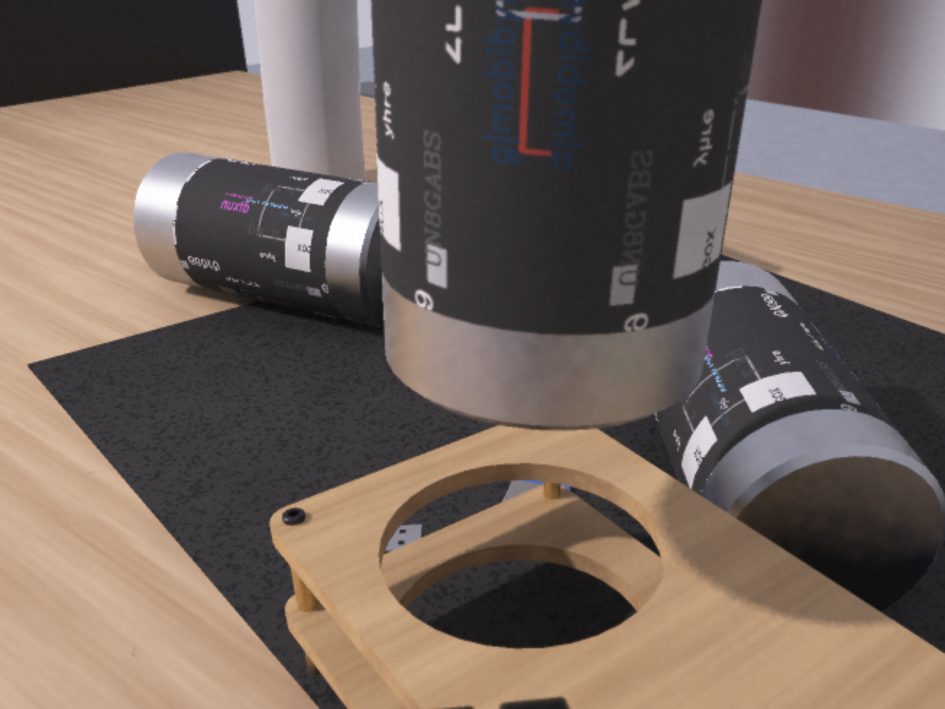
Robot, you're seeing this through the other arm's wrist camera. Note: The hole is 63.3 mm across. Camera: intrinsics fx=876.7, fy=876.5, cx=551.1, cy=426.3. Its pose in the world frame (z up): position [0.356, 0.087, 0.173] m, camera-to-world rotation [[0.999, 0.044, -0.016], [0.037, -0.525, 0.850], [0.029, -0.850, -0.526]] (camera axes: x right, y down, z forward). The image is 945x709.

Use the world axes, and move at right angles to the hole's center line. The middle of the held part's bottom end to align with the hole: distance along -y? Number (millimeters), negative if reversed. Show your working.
Move right ≈ -3.6 mm, along [1.00, 0.04, 0.00]
Move to the far side ≈ -1.5 mm, along [-0.04, 1.00, 0.00]
y: -3.6 × 0.04 + -1.5 × 1.0 = -1.6 mm
Answer: 1.6

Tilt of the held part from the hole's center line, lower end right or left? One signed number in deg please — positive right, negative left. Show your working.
Lower end at (544, 356)
50 mm back along its center line: (560, 87)
If it were straight, that would be at (551, 88)
The difference has a component of 9.0 px right
At about 5.99 px/mm, that's 9.0 / 5.99 = 1.5 mm
Its top leans asin(1.5 / 50) = 2° that way, so its lower end points left
Answer: -2

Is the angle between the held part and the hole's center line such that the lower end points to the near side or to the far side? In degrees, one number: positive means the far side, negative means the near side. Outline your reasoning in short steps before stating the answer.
Lower end at (544, 356)
50 mm back along its center line: (560, 87)
If it were straight, that would be at (551, 88)
The difference has a component of 1.9 px to the far side
At about 1.19 px/mm, that's 1.9 / 1.19 = 1.6 mm
Its top leans asin(1.6 / 50) = 2° that way, so its lower end points to the near side
Answer: -2

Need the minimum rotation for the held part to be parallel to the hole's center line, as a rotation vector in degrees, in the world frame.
[2, -2, 0]

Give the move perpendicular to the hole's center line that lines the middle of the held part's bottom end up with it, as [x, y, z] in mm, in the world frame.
[-3.5, -1.7, 0.0]

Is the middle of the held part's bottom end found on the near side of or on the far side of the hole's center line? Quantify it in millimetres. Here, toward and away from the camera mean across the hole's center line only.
Far side, 1.5 mm

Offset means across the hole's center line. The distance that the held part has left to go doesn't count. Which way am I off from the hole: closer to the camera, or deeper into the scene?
Deeper into the scene.

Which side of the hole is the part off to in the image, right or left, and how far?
Right, 3.6 mm

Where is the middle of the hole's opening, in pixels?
(523, 543)

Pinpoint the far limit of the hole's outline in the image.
(525, 463)

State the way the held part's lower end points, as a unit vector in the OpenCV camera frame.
[-0.06, 0.86, 0.50]

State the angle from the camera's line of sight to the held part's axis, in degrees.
65 degrees

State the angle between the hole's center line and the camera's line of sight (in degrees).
51 degrees

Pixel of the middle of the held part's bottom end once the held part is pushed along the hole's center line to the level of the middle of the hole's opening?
(539, 539)
